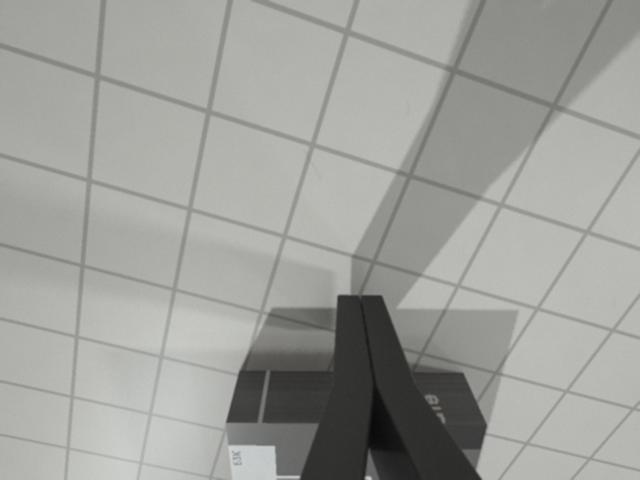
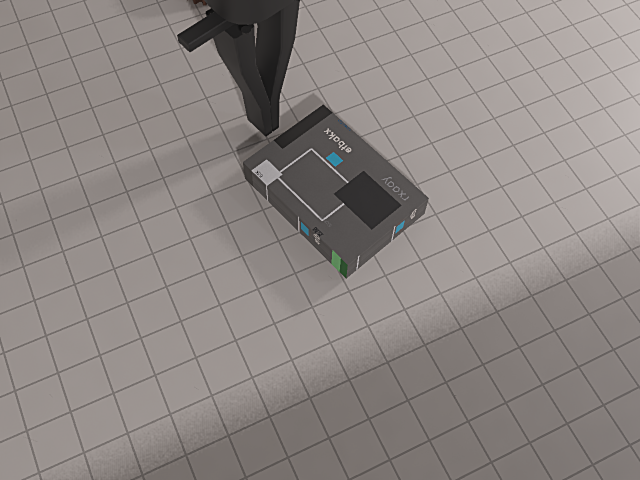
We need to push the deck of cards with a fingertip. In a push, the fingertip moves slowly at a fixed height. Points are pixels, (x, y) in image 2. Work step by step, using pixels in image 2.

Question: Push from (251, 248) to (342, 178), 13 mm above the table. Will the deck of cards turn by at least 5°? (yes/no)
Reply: Center of mass: (334, 188)
The line of the push goes through the center of mass.
That leaves almost no lever to turn it.
Answer: no
